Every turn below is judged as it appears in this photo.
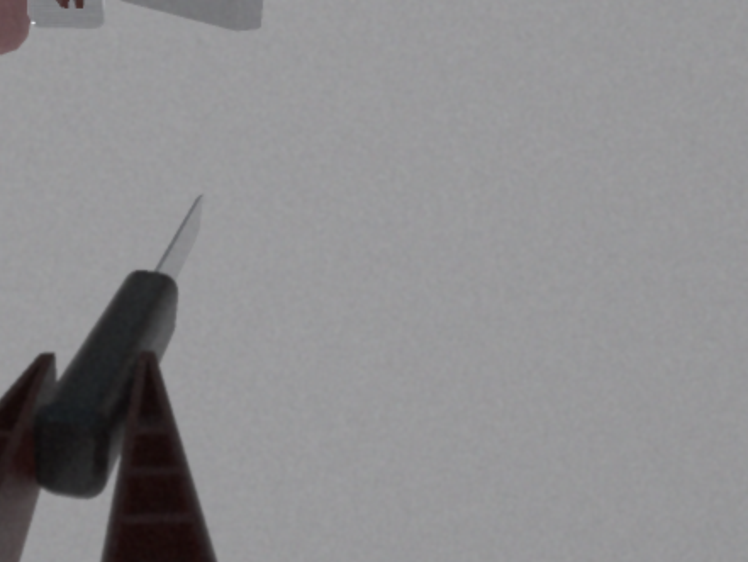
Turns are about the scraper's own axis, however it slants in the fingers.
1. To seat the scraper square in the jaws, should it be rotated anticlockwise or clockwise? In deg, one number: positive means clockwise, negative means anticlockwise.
-7
